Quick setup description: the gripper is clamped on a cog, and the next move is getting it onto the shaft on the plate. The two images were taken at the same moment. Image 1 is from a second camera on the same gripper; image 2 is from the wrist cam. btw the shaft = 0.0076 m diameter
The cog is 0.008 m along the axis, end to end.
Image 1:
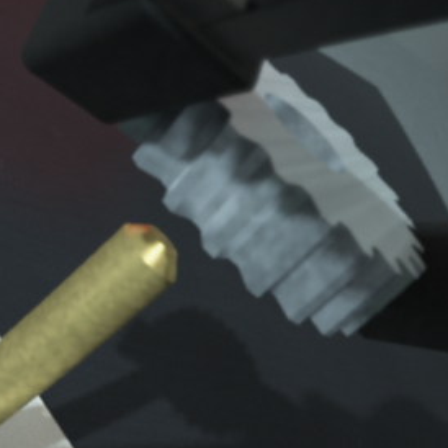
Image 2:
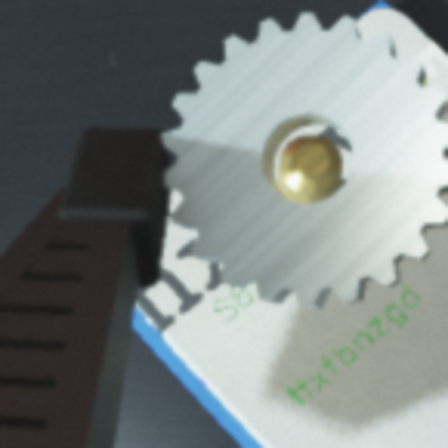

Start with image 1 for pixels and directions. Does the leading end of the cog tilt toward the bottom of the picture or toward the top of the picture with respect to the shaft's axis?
down
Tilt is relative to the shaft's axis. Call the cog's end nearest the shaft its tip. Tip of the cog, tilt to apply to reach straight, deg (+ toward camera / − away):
15°
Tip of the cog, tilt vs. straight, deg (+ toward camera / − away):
-15°
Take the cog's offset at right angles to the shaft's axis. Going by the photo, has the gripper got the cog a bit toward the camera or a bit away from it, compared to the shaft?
A bit toward the camera, 3.4 mm.
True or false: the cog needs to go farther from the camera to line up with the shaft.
True
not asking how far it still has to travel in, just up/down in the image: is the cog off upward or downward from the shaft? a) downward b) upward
a
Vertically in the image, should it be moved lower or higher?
Higher
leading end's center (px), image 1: [250, 192]
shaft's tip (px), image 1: [163, 240]
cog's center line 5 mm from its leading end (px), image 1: [286, 153]
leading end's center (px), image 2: [317, 167]
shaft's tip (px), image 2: [312, 159]
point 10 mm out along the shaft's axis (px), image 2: [317, 131]
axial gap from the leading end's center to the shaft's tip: 9.8 mm
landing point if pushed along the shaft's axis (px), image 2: [312, 192]
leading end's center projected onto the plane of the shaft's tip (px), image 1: [174, 264]
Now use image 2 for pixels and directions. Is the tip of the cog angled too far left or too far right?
Too far right
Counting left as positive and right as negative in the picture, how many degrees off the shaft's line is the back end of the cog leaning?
9°
